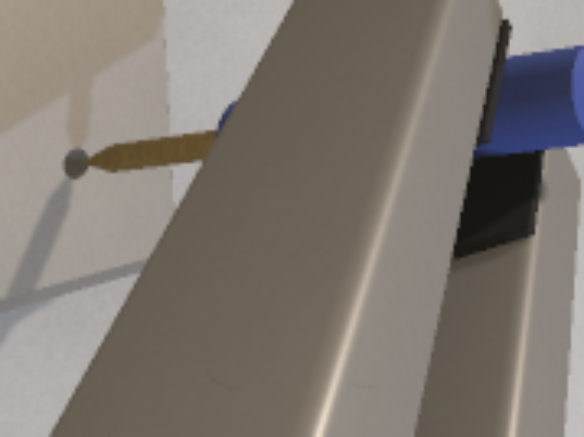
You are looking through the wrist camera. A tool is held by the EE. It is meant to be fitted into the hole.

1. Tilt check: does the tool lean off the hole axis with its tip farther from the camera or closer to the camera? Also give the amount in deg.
0°
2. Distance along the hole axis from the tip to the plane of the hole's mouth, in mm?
1.5 mm
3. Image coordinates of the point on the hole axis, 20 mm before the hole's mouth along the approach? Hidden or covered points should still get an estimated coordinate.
x=200, y=146
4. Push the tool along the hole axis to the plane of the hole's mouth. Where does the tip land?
x=76, y=163
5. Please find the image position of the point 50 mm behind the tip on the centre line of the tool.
x=426, y=116
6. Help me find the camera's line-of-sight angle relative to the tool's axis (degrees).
40°
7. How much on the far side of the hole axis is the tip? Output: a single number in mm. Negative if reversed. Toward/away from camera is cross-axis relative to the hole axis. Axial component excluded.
0.0
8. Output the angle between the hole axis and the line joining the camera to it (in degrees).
40°
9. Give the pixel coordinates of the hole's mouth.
x=76, y=163
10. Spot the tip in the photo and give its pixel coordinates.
x=84, y=162
